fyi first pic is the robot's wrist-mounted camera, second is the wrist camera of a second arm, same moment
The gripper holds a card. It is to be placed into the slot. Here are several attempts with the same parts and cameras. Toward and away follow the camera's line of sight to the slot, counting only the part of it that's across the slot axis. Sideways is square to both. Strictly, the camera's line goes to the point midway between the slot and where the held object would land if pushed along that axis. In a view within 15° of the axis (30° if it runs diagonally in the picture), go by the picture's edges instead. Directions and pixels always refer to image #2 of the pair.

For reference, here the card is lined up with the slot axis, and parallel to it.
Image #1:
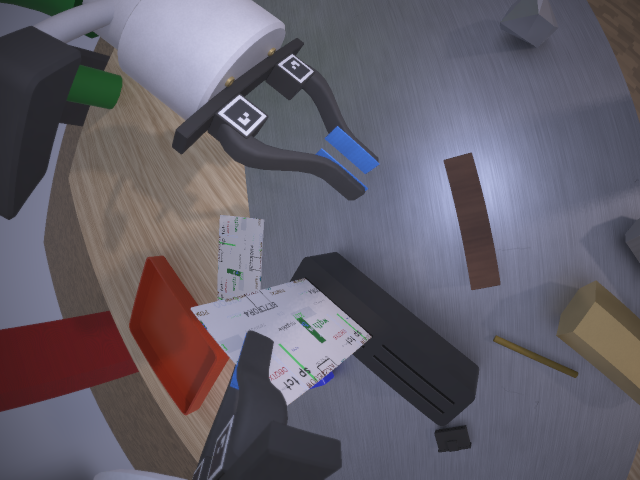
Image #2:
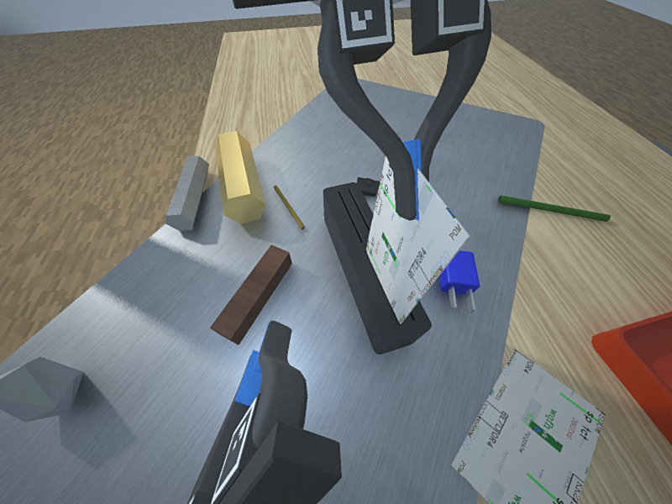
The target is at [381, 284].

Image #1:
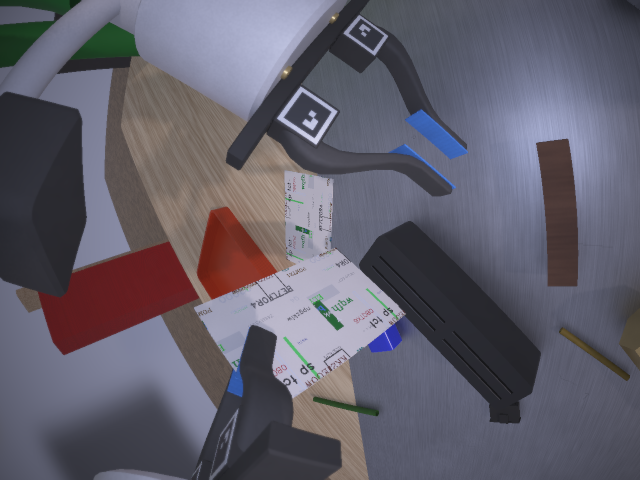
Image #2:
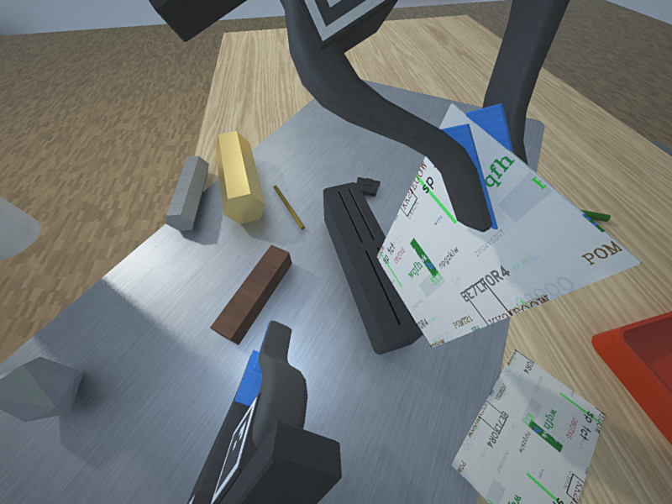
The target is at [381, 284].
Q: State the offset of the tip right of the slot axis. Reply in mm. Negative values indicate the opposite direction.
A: 14
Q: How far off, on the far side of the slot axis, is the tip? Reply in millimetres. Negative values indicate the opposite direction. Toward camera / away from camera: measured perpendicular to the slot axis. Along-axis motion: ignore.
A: -13

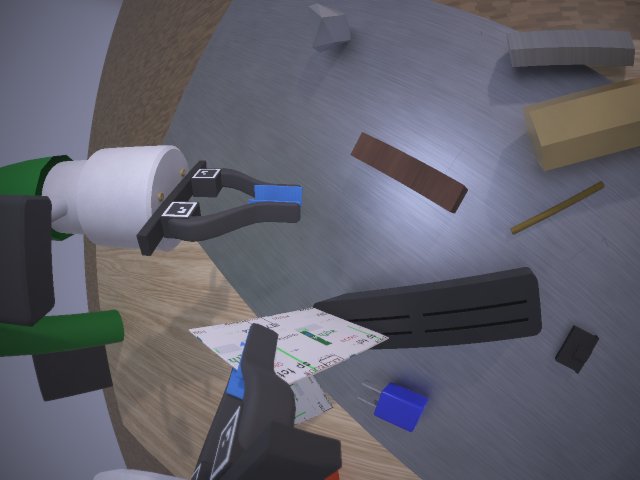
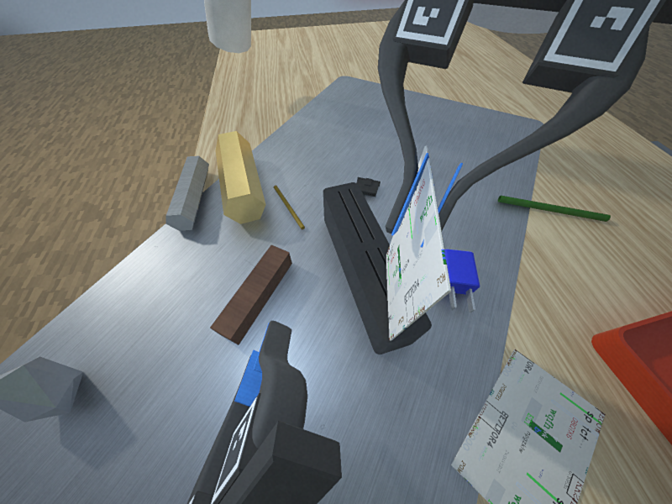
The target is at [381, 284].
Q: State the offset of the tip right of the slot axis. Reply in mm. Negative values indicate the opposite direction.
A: 6
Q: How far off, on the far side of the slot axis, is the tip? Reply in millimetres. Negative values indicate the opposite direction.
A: -6

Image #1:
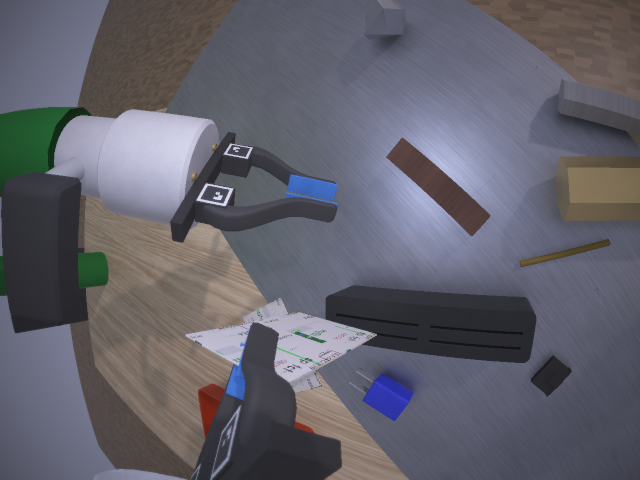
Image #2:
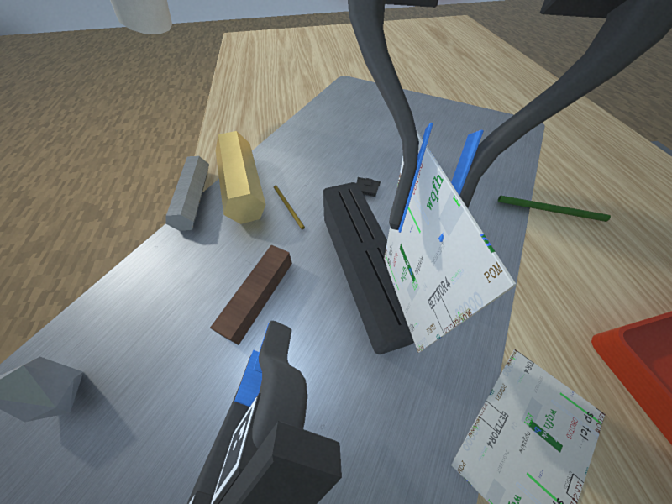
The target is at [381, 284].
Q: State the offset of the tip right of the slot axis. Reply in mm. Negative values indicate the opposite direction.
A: 13
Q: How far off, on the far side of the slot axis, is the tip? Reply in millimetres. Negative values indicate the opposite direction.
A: -13
